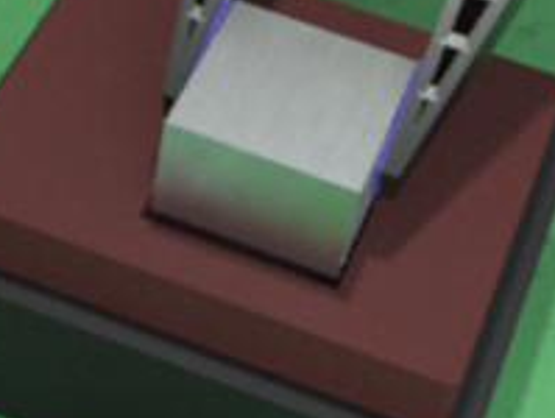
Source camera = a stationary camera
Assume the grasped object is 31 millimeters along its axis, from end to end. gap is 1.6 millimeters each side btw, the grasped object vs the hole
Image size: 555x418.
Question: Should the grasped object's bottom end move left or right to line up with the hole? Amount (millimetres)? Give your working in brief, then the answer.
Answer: Bottom at [274, 178], hole at [271, 184]
Gap along the axis ≈ 1.6 mm
Pushed straight in, it lands at [273, 183]
Its miss has a component of 1.7 px right
Scale that way ≈ 4.04 px/mm
Offset = 1.7 / 4.04 = 0.4 mm
=> Left, 0.4 mm
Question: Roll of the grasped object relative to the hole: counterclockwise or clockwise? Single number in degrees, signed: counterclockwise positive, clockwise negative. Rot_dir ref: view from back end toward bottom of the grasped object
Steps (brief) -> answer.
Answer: Across its bottom, its midline runs from [184, 146] to [365, 212]
Matched to the hole, that would run from [184, 146] to [365, 212]
So it's rolled about 0°
=> 0
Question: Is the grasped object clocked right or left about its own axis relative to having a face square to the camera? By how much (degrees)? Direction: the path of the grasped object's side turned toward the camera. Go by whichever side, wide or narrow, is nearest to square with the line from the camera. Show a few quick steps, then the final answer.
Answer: Across its bottom, its midline runs from [184, 146] to [365, 212]
Square to the camera, that would run from [180, 156] to [369, 201]
So it's rolled about 9° left
=> Left, 9°
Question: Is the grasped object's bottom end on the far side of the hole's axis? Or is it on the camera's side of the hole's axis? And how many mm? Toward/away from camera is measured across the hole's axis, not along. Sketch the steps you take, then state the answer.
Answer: Bottom at [274, 178], hole at [271, 184]
Gap along the axis ≈ 1.6 mm
Pushed straight in, it lands at [273, 183]
Its miss has a component of 1.6 px away from the camera
Scale that way ≈ 2.88 px/mm
Offset = 1.6 / 2.88 = 0.6 mm
=> Far side, 0.6 mm
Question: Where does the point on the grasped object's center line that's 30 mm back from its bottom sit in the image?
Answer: [294, 92]
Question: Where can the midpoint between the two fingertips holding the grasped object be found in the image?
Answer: [277, 147]
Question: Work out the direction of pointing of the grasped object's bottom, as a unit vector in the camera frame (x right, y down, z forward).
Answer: [-0.09, 0.68, 0.72]
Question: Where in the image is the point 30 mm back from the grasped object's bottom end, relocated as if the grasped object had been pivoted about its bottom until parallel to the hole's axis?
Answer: [294, 92]
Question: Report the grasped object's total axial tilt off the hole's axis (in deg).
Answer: 0°
